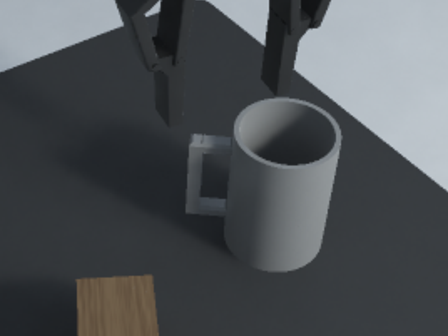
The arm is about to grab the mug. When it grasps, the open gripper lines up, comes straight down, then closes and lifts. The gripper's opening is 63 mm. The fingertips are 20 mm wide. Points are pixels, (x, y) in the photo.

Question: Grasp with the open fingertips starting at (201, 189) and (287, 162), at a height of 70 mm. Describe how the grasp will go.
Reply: It's held firmly, and lifts cleanly.
